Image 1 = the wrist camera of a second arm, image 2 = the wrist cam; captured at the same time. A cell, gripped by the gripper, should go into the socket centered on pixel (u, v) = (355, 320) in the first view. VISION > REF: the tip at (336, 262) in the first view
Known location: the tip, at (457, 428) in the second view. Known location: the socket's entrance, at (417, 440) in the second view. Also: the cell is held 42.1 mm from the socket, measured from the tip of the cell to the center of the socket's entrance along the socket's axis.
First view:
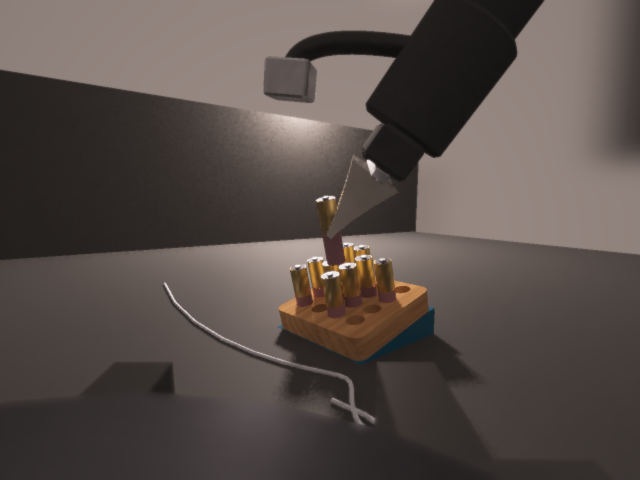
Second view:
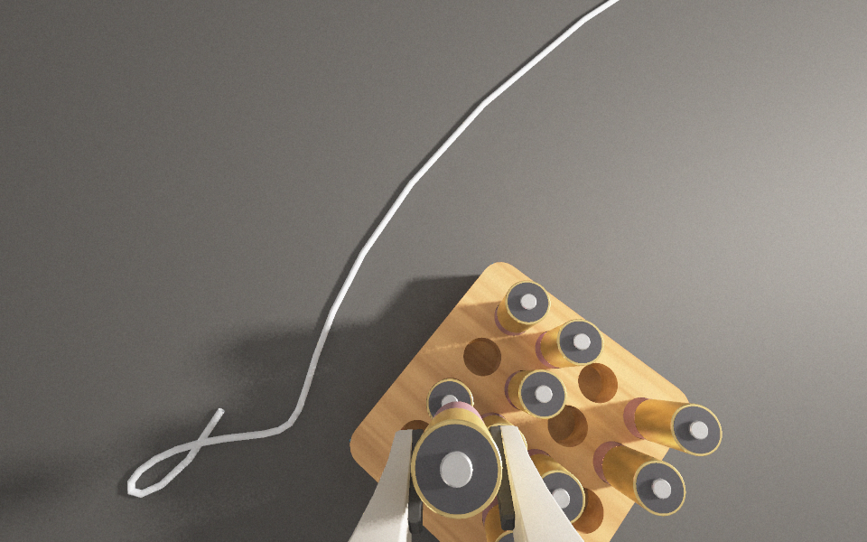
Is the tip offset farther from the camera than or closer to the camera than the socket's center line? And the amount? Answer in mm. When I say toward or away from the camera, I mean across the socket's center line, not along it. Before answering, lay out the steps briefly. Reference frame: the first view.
Tip at (336, 262), socket at (355, 320)
Gap along the axis ≈ 42.1 mm
Pushed straight in, it lands at (344, 311)
Its miss has a component of 9.8 px farther from the camera
Scale that way ≈ 0.62 px/mm
Offset = 9.8 / 0.62 = 15.8 mm
Final answer: farther, 15.8 mm
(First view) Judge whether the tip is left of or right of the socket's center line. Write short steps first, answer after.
Tip at (336, 262), socket at (355, 320)
Gap along the axis ≈ 42.1 mm
Pushed straight in, it lands at (344, 311)
Its miss has a component of 9.2 px left
Scale that way ≈ 1.29 px/mm
Offset = 9.2 / 1.29 = 7.1 mm
Final answer: left
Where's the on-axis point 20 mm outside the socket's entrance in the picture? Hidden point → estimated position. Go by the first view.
(351, 295)
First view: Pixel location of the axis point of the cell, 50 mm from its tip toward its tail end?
(325, 198)
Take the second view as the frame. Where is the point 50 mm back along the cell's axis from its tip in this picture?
(456, 468)
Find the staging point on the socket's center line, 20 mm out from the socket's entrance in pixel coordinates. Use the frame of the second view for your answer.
(411, 450)
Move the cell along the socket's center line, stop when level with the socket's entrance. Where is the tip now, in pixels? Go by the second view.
(456, 414)
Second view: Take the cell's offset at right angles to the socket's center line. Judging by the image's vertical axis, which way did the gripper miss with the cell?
Up
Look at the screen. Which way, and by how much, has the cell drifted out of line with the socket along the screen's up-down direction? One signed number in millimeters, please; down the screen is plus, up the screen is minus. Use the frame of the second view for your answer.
-9.3 mm
